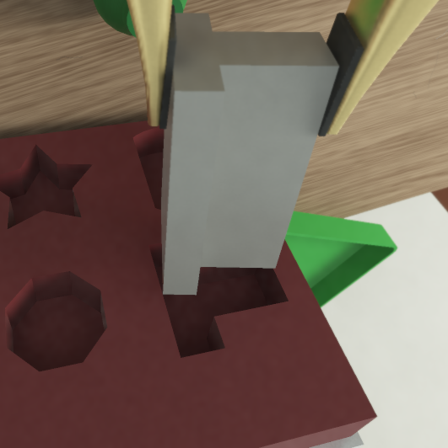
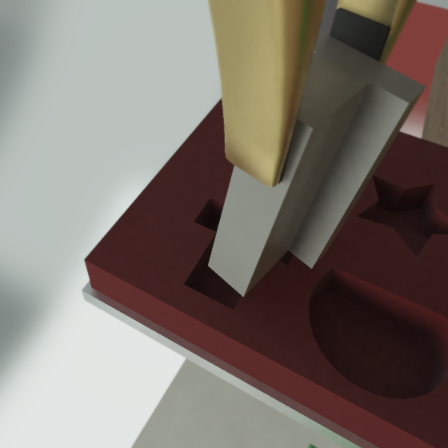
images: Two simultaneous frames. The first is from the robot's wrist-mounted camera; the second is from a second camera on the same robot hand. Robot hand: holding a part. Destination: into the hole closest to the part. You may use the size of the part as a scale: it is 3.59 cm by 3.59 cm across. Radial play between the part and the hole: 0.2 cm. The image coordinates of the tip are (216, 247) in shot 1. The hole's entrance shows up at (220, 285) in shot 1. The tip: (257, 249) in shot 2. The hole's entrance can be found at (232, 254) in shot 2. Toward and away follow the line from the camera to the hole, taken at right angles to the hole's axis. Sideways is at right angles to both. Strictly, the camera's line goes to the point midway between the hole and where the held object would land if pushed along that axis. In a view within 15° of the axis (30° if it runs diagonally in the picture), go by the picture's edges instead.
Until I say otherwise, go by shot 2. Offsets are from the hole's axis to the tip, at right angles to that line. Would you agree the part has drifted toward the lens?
Yes
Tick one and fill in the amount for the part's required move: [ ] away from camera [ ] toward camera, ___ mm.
Away from camera, 2.2 mm
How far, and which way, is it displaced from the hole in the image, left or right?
8.6 mm right
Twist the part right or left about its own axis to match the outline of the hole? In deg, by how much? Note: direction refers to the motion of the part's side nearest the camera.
right, 14°
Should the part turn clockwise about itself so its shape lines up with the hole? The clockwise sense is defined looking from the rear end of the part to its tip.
no
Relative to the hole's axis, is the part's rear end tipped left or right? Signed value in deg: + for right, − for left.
5
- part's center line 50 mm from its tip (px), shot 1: (236, 129)
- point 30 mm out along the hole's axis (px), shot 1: (238, 234)
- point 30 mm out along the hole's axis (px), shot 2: (240, 203)
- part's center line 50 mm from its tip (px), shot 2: (297, 150)
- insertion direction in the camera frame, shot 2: [-0.04, 0.70, 0.71]
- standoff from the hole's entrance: 0.96 cm
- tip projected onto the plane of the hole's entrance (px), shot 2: (254, 263)
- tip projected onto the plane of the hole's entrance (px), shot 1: (211, 262)
